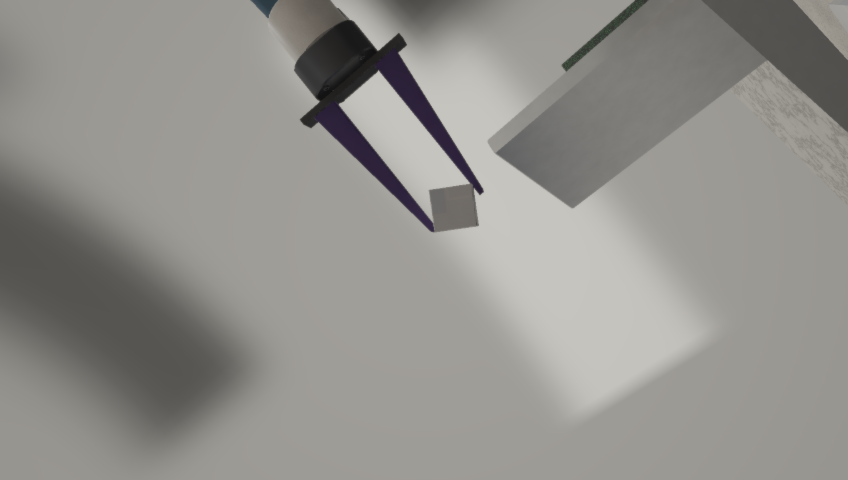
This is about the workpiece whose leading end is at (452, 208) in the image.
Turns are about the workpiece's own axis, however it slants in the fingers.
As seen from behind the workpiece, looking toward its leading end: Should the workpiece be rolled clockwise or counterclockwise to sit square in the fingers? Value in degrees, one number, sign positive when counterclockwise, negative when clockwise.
-31
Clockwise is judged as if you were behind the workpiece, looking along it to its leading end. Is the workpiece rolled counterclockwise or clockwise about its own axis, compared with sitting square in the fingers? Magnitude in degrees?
counterclockwise, 31 deg
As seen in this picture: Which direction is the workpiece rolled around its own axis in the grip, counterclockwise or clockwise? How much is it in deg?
clockwise, 31 deg
